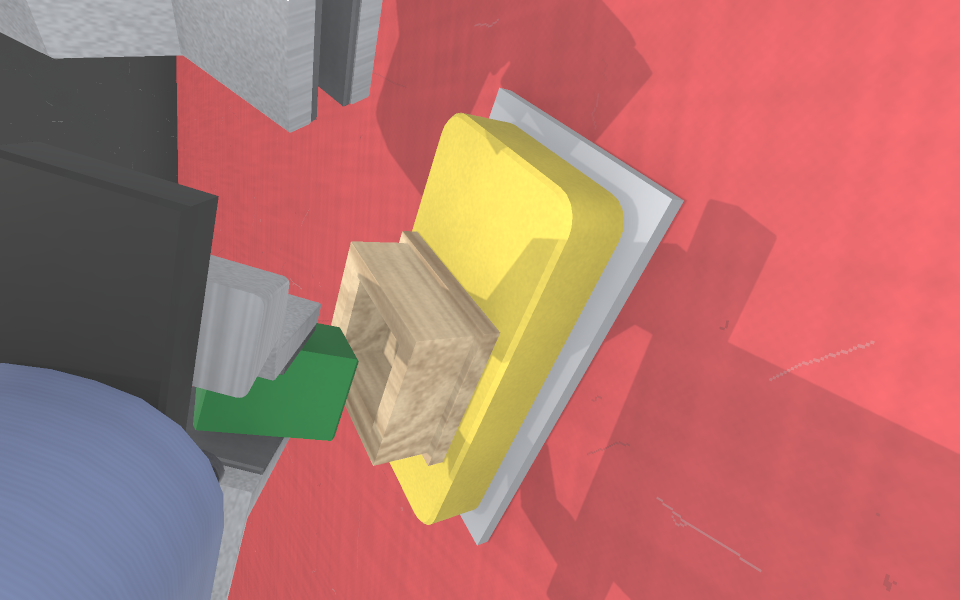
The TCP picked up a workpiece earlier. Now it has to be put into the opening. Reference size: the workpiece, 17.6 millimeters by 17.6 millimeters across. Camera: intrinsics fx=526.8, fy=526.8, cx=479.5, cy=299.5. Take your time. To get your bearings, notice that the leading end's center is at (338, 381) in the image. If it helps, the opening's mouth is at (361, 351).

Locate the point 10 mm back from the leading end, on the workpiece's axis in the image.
(289, 374)
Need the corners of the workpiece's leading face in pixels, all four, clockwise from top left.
(341, 331), (358, 361), (334, 437), (320, 398)
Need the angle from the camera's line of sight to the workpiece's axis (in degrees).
73°
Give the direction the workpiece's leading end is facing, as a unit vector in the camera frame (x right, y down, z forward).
[0.84, 0.21, 0.49]
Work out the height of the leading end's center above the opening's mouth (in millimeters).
5 mm
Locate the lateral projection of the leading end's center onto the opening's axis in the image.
(339, 353)
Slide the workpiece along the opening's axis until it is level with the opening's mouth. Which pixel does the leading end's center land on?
(360, 378)
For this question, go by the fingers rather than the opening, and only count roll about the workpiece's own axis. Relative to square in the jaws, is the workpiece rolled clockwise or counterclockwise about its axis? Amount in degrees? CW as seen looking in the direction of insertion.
counterclockwise, 8°
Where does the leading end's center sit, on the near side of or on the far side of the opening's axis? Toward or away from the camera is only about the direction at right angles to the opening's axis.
far side
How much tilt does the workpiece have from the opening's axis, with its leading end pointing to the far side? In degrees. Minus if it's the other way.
-4
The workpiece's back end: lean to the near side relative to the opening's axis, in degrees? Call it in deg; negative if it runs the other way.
-4
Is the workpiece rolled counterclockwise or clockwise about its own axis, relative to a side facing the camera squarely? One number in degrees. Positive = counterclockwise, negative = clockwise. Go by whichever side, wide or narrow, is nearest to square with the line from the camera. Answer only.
-24
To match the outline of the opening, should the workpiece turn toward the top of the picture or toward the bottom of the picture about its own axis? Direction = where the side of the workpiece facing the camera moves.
down
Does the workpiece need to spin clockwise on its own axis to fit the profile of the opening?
yes
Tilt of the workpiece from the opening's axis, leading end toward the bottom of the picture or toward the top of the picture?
down
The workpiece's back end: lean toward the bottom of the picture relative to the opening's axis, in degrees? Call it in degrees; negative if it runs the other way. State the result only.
-15
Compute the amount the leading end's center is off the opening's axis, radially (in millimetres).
6 mm
